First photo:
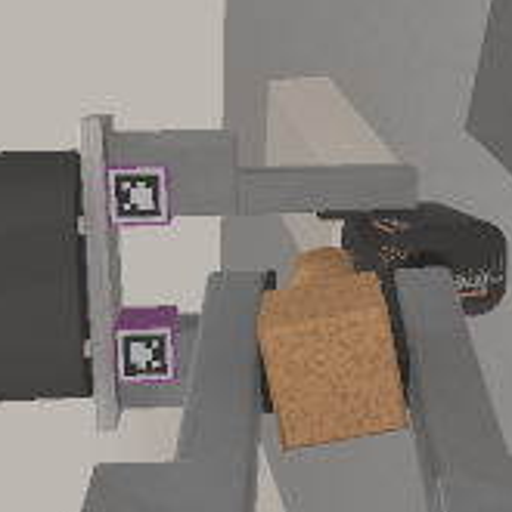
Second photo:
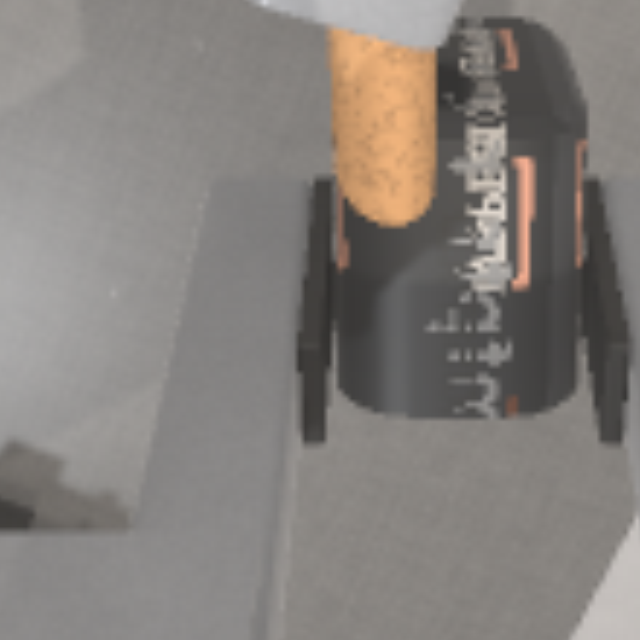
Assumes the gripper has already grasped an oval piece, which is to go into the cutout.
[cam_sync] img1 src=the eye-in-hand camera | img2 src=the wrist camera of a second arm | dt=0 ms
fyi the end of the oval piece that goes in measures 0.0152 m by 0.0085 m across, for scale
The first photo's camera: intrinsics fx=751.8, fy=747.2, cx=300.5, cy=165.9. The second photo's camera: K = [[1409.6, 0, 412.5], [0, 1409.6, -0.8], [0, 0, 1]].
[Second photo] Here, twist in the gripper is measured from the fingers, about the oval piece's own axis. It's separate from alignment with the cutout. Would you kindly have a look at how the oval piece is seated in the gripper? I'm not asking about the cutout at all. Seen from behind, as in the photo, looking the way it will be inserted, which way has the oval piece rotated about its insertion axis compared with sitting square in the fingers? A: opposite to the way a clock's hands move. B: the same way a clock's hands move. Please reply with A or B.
A
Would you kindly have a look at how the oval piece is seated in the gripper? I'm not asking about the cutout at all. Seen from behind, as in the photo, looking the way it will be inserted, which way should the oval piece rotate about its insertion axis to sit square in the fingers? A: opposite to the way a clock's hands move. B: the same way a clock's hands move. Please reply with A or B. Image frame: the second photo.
B
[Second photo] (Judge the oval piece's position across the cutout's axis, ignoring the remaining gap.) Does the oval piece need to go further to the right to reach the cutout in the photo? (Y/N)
Y
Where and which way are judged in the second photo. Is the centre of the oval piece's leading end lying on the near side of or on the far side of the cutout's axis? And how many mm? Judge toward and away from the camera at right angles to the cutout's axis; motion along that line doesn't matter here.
30.9 mm to the near side
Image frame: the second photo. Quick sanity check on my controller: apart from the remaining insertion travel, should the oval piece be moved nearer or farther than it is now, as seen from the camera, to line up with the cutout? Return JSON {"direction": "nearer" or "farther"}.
{"direction": "farther"}
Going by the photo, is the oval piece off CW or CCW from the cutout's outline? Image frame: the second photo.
It's off 10° CCW.
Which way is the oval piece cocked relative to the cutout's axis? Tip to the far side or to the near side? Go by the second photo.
Far side
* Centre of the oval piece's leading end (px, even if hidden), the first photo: (322, 262)
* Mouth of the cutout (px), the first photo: (427, 267)
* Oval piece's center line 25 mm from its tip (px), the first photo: (325, 291)
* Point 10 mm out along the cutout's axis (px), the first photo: (444, 277)
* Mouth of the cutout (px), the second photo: (435, 80)
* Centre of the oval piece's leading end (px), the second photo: (384, 176)
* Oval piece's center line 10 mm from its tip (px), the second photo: (382, 83)
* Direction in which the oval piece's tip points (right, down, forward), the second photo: [0.01, 0.84, 0.54]
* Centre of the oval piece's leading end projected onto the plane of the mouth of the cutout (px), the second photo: (384, 197)
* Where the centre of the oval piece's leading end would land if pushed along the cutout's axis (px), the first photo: (319, 260)
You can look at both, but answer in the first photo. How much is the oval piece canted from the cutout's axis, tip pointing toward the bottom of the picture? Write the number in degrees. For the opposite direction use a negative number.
0
